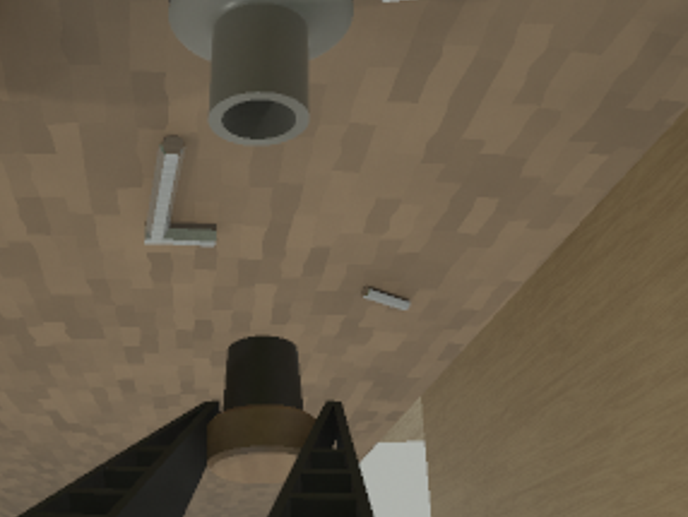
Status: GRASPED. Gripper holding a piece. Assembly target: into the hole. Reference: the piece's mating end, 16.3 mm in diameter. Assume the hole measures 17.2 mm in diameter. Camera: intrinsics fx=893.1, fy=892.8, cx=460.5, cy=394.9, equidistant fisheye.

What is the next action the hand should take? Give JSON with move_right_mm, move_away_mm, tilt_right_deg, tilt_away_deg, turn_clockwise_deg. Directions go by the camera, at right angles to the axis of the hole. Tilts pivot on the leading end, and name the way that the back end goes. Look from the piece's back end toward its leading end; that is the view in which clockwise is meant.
{"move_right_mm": -0.3, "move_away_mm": -1.2, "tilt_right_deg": 1, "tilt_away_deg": 7, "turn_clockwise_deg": 0}
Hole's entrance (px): [258, 120]
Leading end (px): [262, 350]
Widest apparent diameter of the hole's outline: 74 px
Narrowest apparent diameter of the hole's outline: 39 px
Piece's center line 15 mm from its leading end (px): [263, 418]
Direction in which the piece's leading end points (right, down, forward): [-0.09, -0.93, 0.36]
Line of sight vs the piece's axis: 65°
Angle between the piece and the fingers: 48°
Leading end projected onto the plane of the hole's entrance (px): [260, 122]
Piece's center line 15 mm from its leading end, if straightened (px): [265, 421]
